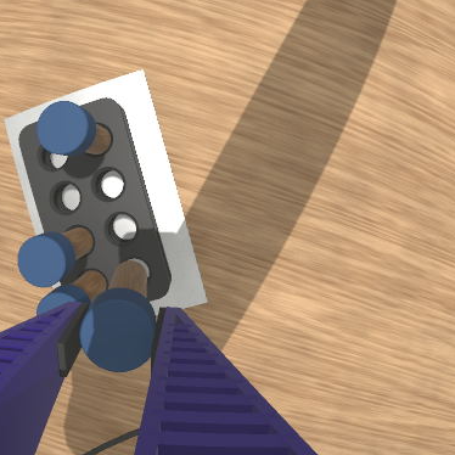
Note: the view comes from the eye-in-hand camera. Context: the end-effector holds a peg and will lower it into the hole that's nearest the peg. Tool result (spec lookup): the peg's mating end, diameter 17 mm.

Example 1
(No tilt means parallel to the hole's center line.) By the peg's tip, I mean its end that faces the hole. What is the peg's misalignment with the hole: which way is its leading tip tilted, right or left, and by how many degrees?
Left, 7 degrees
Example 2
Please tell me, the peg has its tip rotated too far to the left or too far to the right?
Too far to the left.
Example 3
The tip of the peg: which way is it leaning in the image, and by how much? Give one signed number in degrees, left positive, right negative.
7°
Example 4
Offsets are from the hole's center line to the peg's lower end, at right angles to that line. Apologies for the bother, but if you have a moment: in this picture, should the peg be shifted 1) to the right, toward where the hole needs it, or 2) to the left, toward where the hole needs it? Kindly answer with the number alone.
2
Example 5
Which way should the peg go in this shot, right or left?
It should go left.
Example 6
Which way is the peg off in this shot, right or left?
It's off to the right.
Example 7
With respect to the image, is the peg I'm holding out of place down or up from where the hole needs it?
up
